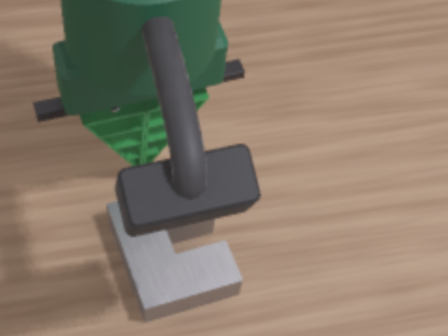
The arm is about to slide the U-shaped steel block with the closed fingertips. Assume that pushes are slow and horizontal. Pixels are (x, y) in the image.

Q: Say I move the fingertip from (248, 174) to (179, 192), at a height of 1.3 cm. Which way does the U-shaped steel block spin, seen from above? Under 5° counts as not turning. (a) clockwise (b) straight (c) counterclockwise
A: c
